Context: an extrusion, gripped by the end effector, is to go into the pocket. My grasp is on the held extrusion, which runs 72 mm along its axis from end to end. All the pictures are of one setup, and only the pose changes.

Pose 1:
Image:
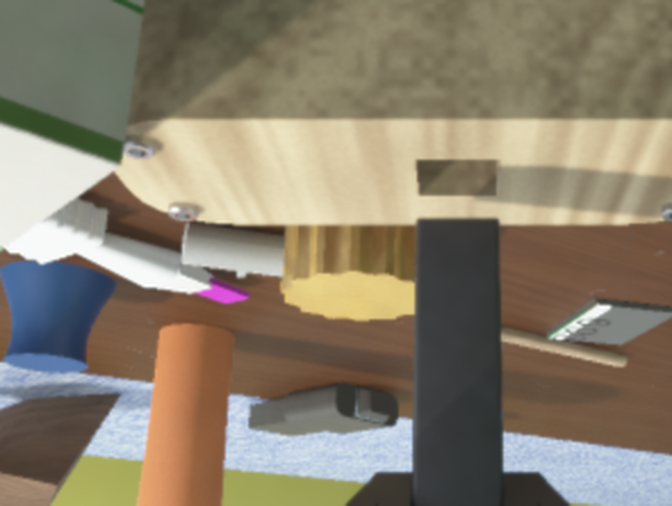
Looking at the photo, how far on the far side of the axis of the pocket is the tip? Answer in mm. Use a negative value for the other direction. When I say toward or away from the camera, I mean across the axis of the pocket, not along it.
0

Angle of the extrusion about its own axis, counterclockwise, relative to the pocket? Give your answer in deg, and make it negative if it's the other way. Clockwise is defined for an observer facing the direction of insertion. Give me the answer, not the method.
0

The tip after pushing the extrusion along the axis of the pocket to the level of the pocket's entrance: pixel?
x=457, y=178

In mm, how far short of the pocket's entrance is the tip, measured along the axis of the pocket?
8 mm

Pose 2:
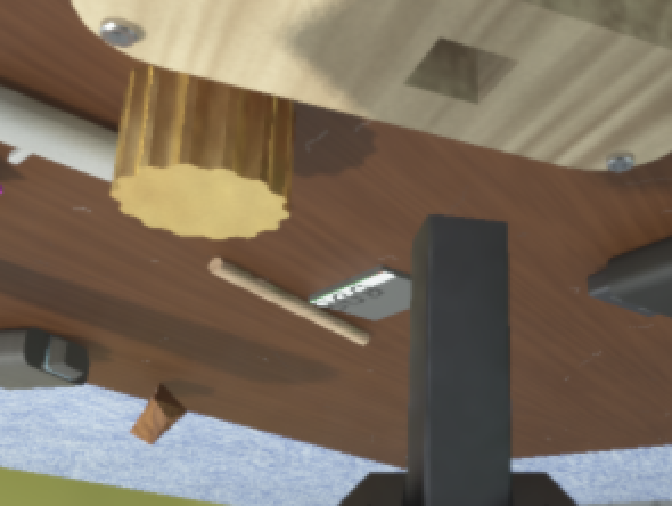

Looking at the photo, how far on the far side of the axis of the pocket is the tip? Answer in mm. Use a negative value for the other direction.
10

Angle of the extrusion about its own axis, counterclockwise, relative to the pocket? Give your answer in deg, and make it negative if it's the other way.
12

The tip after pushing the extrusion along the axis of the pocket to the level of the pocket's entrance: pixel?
x=457, y=118

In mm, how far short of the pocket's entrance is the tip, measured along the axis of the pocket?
16 mm

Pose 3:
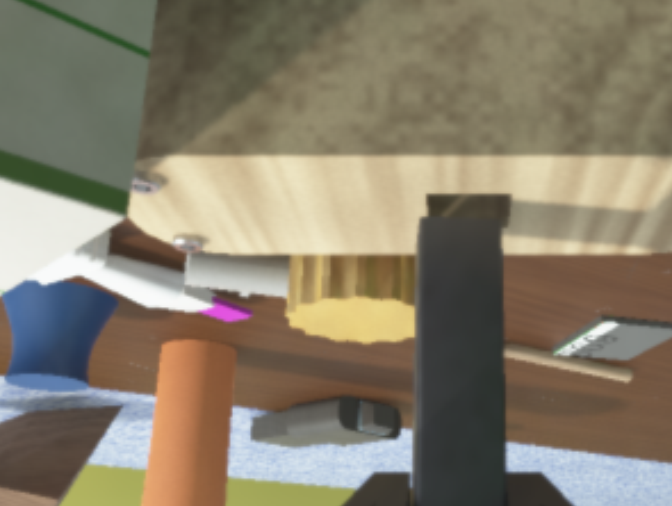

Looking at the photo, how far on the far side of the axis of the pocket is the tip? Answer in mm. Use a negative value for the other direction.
1

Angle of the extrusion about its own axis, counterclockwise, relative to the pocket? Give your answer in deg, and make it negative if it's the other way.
-5

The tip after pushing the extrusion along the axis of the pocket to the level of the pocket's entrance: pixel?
x=457, y=213

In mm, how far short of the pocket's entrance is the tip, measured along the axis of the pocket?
3 mm

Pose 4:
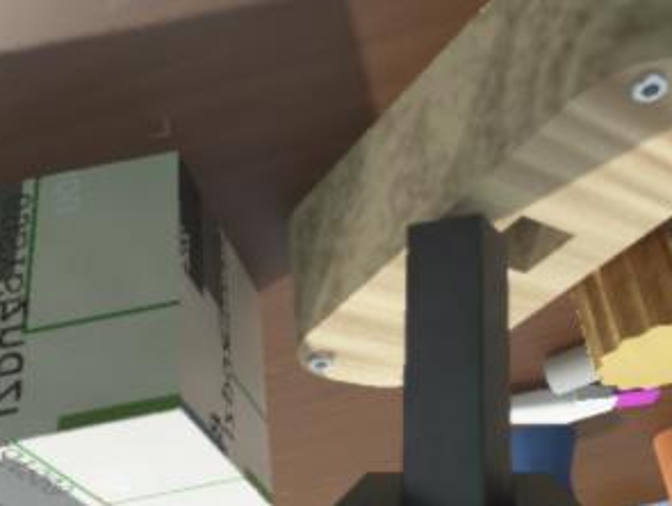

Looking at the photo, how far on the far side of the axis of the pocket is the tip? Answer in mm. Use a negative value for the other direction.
-10

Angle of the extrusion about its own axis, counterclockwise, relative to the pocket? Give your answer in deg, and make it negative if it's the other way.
-27

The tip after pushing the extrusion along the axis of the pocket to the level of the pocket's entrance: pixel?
x=454, y=216

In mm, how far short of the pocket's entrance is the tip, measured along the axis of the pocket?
3 mm

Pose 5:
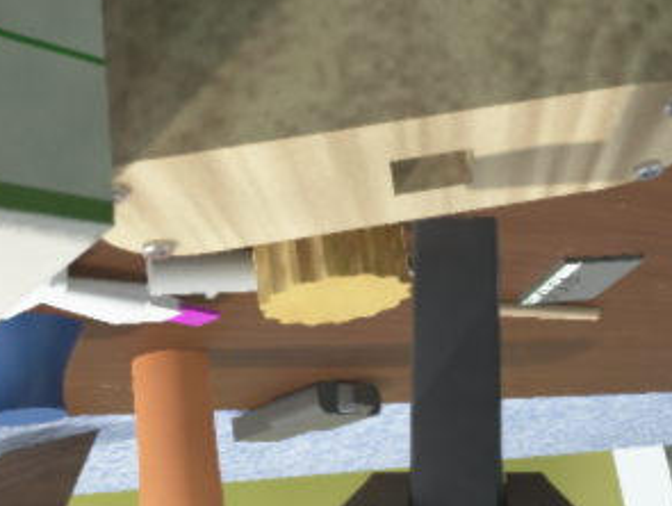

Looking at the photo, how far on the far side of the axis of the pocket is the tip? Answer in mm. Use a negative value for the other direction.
1

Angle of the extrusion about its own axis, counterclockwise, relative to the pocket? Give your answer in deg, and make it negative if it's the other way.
4

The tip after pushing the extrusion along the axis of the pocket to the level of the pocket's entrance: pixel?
x=446, y=172

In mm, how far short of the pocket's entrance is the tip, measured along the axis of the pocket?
8 mm

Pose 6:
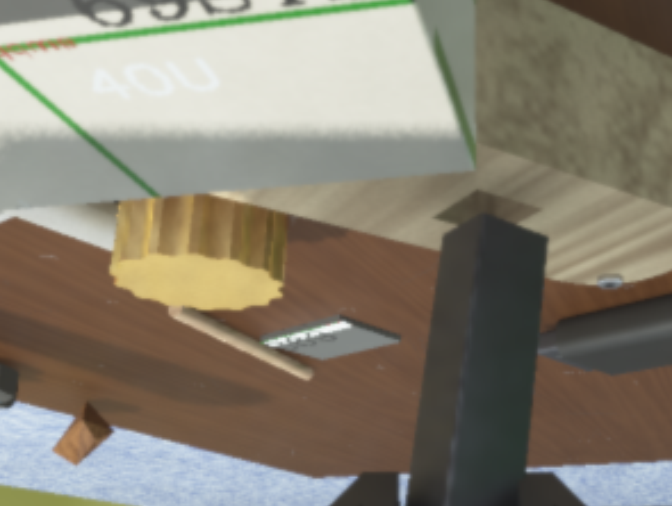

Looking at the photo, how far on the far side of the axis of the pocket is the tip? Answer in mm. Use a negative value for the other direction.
-3

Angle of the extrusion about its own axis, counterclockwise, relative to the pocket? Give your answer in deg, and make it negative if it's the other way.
3

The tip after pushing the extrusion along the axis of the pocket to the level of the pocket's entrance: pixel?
x=494, y=203

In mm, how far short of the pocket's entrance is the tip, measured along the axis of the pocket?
5 mm

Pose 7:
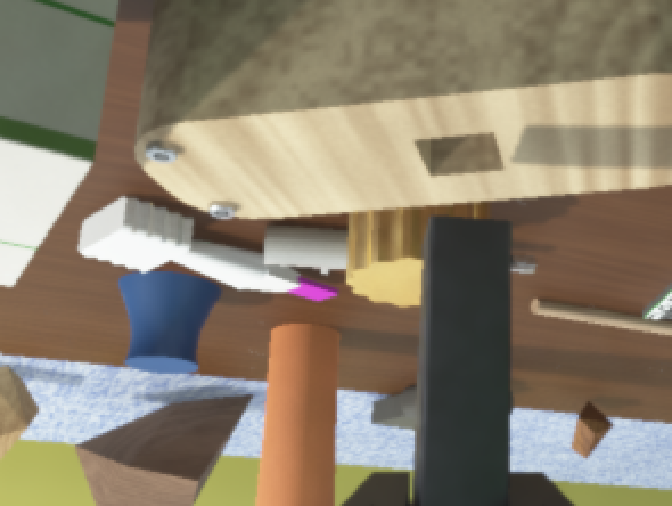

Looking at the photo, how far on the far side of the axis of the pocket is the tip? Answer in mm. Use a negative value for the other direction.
-2

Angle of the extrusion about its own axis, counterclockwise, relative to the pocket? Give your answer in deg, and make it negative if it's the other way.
-18

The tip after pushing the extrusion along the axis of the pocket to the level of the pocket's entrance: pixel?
x=465, y=146

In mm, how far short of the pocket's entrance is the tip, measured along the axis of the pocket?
12 mm
